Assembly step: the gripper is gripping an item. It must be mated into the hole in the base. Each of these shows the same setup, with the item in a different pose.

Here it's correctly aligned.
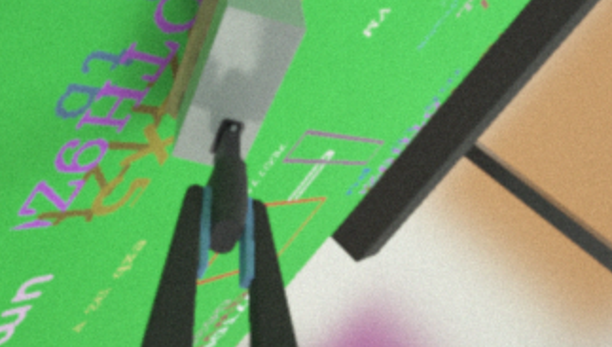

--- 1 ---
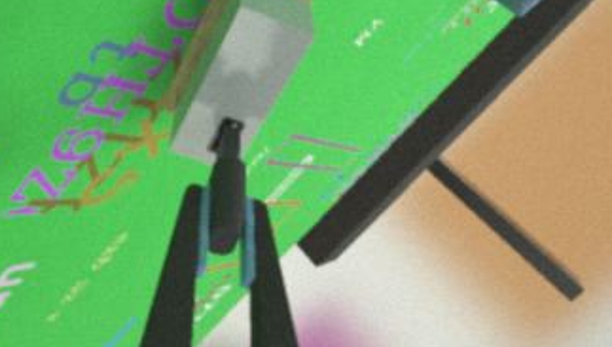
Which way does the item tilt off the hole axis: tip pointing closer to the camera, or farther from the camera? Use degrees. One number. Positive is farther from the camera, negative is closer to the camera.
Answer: -7

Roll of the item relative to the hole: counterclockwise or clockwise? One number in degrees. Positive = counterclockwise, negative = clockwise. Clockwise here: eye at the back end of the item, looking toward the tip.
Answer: 11

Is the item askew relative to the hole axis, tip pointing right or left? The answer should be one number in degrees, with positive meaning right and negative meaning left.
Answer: 2

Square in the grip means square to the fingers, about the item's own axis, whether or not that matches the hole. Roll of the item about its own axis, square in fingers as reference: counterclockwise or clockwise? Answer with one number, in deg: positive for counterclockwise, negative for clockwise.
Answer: 6

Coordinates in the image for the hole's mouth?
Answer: [225, 137]

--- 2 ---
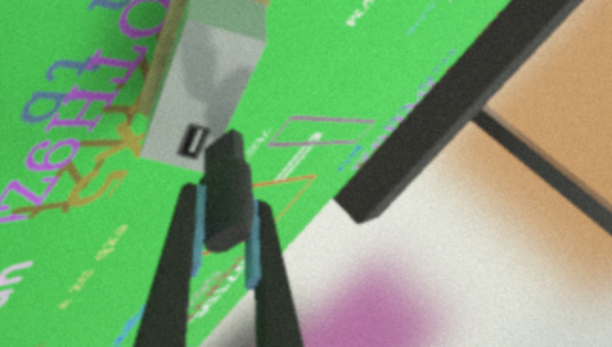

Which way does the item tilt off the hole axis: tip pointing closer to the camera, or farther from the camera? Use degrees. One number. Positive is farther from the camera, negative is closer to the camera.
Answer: 0

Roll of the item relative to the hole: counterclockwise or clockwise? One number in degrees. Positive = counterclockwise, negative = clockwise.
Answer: -26

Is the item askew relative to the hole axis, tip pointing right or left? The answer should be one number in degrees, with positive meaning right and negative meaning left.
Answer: -4

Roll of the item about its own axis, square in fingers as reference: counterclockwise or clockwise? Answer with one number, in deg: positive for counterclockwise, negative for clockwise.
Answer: -26

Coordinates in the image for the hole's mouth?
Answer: [193, 142]

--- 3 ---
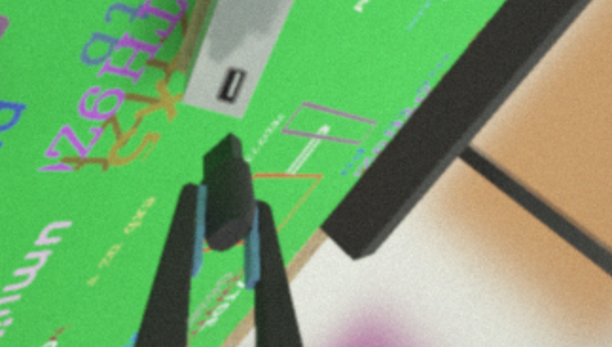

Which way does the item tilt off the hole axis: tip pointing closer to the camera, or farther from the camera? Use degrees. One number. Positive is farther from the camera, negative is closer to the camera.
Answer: 1

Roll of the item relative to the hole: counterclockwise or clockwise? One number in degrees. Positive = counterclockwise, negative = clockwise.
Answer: -25

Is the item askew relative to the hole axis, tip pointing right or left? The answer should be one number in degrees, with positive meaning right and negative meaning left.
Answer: -4

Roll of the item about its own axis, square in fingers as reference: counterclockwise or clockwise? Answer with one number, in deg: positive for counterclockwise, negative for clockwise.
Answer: -25

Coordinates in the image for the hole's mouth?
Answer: [231, 85]

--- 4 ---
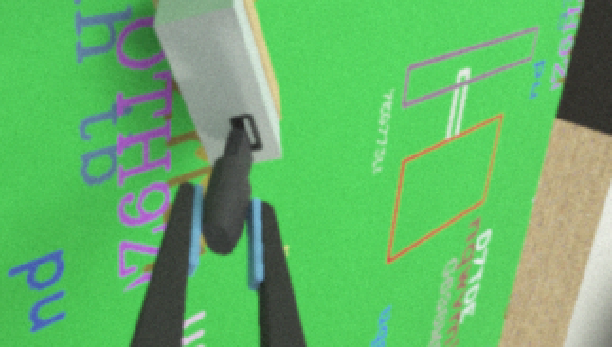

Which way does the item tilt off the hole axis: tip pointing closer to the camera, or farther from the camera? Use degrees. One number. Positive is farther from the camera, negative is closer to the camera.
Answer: -3

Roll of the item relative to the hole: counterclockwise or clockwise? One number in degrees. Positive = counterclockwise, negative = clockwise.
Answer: -3

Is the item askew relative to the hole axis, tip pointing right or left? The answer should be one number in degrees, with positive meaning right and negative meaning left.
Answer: 11

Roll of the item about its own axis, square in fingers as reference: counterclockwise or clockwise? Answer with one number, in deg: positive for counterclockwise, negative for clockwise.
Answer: 32

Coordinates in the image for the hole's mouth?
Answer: [246, 133]

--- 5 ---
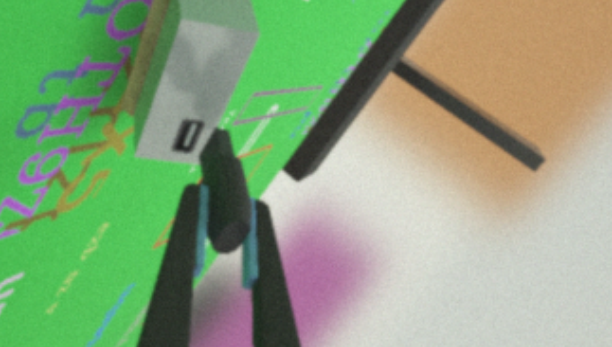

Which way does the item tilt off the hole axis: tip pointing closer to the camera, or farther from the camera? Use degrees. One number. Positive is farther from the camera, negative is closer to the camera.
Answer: 4

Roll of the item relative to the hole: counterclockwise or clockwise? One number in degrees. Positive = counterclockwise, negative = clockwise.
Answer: -7

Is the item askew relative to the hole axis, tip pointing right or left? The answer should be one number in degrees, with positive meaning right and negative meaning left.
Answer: -1

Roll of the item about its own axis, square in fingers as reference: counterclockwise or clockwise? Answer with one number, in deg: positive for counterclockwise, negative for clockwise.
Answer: -6

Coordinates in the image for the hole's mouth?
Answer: [187, 136]

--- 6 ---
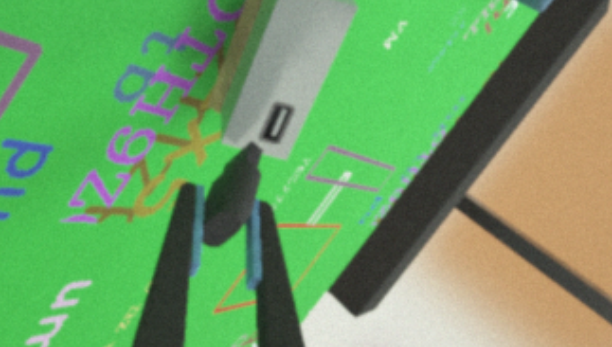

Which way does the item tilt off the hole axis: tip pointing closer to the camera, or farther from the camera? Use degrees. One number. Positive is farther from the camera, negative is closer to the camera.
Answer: 6

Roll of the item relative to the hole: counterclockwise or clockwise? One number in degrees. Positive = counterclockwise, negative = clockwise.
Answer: -22

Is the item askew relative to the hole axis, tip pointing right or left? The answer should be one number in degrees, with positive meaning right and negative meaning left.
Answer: 12

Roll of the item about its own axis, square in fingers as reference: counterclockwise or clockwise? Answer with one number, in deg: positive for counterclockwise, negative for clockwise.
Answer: -22

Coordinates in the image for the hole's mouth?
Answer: [276, 123]
